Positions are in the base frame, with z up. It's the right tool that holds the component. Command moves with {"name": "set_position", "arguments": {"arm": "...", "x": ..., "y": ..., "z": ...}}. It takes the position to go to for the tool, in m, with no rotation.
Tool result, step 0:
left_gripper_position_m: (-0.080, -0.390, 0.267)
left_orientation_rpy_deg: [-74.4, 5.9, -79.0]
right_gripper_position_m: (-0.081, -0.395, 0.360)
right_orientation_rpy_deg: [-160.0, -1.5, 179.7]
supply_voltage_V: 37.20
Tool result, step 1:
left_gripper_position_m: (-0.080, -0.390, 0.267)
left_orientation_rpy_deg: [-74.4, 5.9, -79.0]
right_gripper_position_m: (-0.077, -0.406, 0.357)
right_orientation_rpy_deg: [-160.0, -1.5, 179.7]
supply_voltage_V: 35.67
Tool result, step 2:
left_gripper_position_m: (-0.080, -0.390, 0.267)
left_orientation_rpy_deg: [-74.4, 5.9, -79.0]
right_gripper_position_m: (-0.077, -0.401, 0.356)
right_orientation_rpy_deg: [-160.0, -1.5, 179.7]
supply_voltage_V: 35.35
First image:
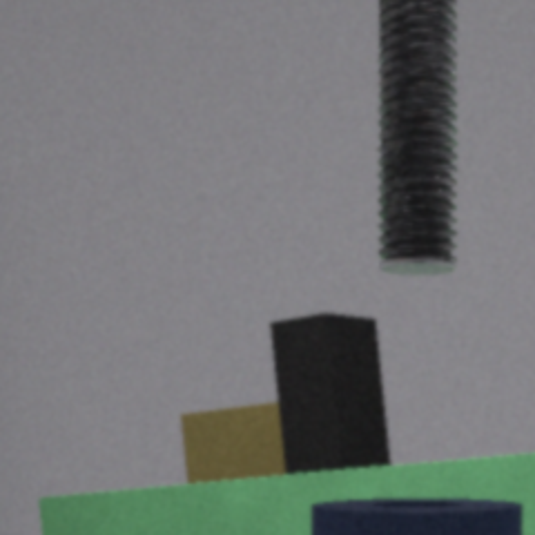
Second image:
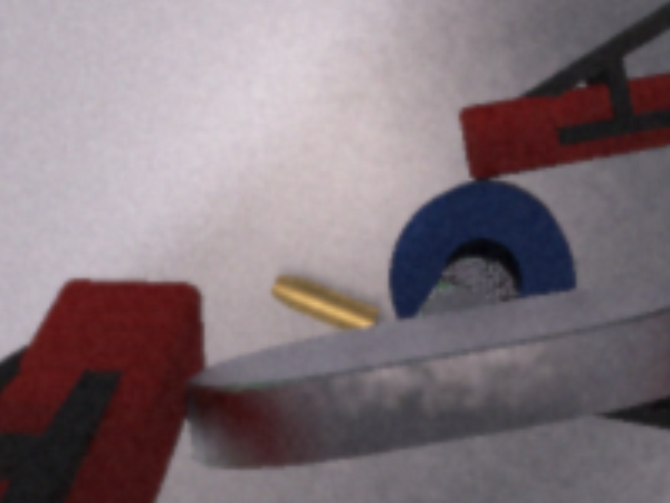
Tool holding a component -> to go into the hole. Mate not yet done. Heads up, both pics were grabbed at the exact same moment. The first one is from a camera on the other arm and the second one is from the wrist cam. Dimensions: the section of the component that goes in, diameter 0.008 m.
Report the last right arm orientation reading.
[-160.0, -1.5, 179.7]
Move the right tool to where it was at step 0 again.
{"name": "set_position", "arguments": {"arm": "right", "x": -0.081, "y": -0.395, "z": 0.360}}
